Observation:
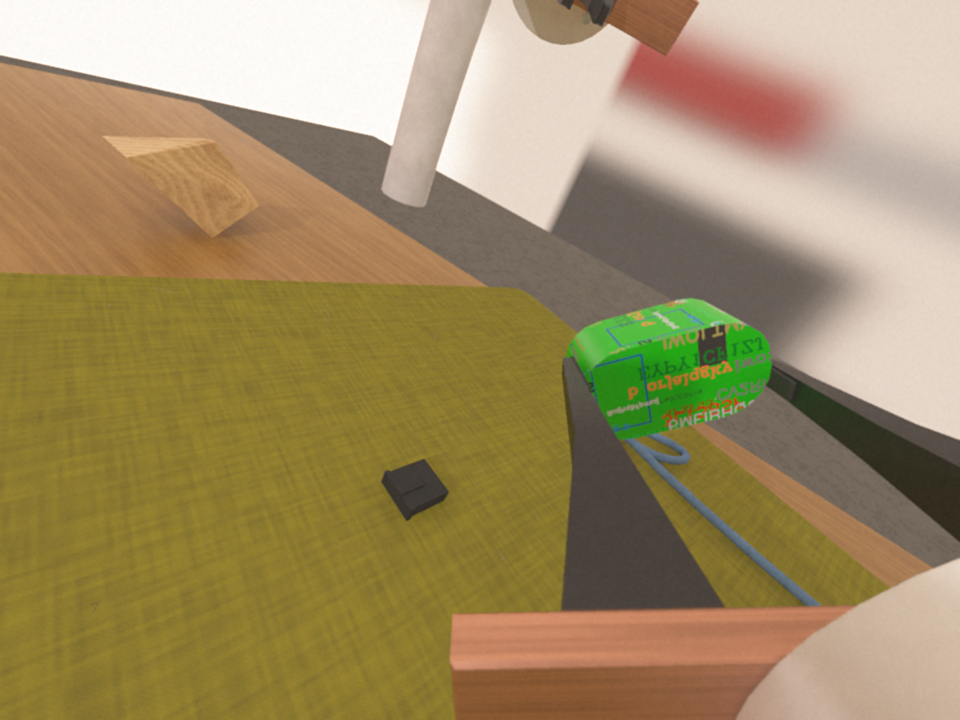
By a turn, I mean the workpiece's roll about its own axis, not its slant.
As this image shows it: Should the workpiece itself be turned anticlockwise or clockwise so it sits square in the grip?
clockwise
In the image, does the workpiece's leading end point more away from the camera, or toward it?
away
